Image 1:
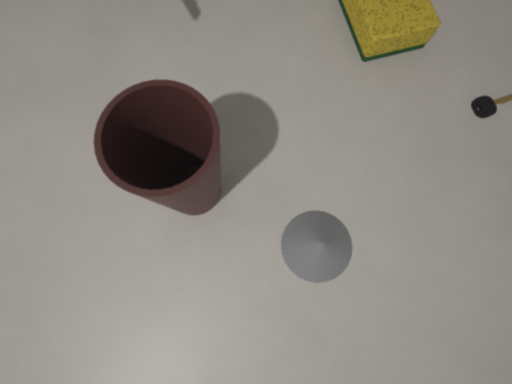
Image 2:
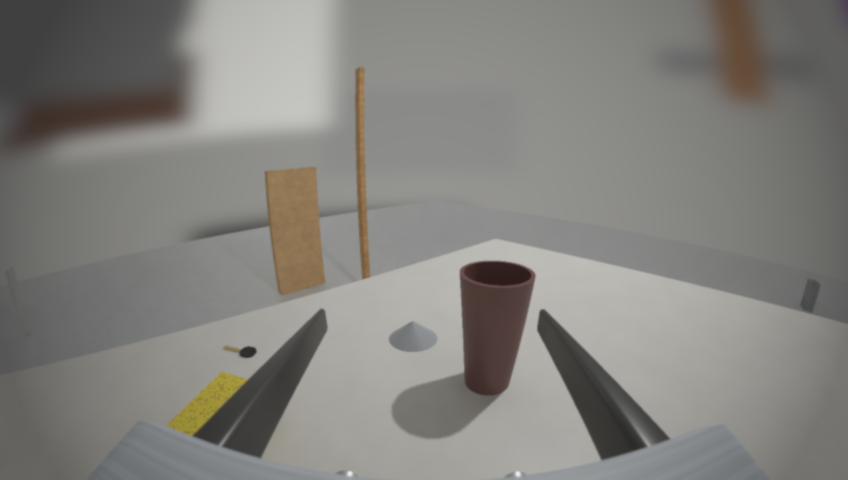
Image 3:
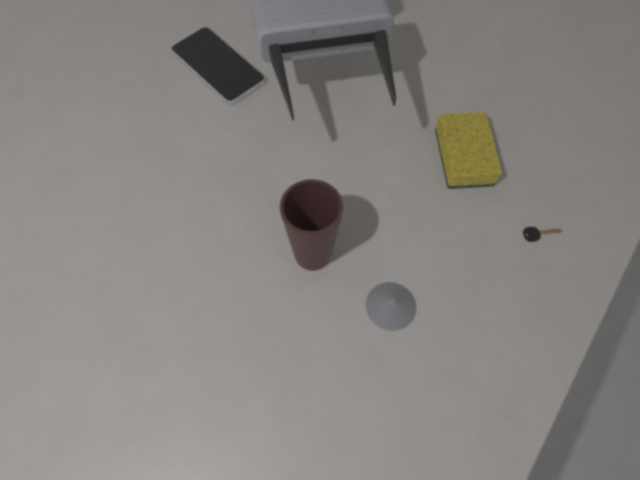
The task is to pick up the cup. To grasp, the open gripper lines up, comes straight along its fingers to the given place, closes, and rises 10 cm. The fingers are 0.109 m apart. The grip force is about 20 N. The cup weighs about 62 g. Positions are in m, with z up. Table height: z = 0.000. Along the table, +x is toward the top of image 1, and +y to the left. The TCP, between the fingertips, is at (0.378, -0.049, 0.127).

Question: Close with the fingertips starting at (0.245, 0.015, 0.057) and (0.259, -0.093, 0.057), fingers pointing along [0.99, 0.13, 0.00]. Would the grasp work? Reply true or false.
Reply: true
